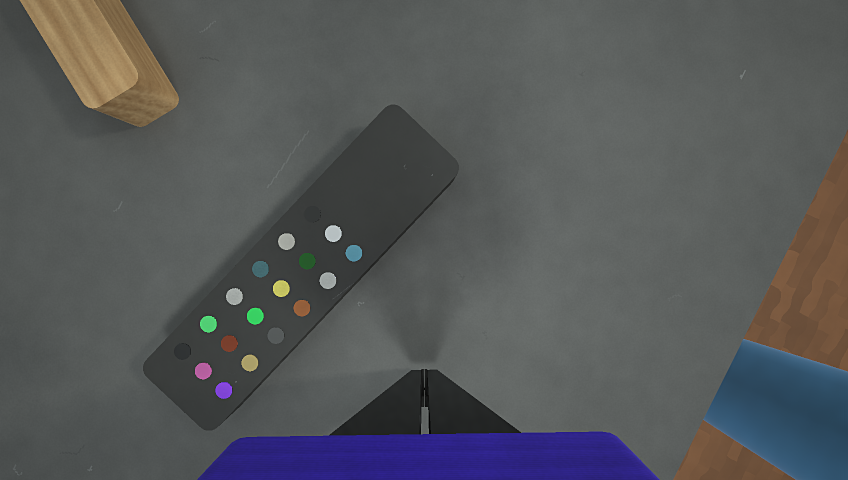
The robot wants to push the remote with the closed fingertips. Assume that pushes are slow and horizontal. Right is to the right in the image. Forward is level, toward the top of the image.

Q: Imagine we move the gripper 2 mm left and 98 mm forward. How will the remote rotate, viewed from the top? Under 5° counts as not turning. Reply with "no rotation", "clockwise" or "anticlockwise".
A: anticlockwise
